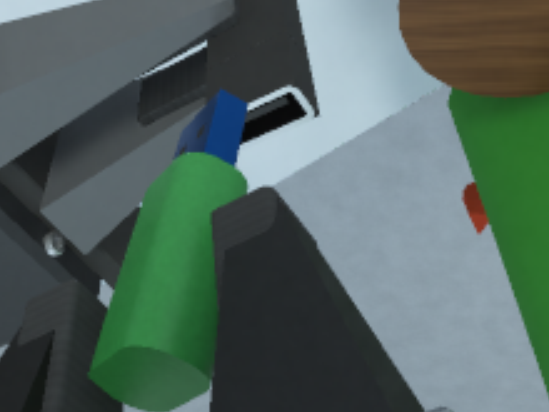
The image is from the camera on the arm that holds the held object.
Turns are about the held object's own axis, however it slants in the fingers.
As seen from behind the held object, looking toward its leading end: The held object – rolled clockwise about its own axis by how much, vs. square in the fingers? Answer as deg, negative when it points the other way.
-28
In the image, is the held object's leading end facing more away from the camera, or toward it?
away
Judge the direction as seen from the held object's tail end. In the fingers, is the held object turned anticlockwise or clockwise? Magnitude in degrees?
anticlockwise, 28°
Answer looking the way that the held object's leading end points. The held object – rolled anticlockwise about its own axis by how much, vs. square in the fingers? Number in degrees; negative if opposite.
+28
